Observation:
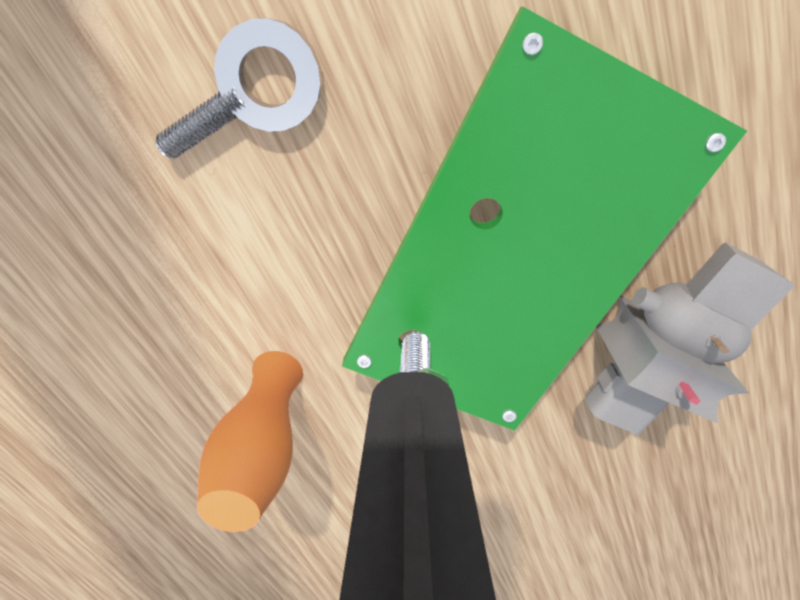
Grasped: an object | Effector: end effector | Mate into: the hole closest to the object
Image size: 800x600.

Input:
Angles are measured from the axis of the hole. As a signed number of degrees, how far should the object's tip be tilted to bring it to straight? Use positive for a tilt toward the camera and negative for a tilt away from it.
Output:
+4°
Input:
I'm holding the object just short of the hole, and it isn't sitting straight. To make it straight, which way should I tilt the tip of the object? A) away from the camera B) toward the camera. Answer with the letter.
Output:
B
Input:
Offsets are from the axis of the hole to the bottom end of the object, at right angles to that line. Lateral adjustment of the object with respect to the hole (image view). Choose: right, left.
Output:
Left
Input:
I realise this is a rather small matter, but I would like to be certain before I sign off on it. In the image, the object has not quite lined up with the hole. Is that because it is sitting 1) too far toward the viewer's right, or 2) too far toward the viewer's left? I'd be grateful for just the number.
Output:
1
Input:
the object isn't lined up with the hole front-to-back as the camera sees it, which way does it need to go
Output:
back, away from the camera
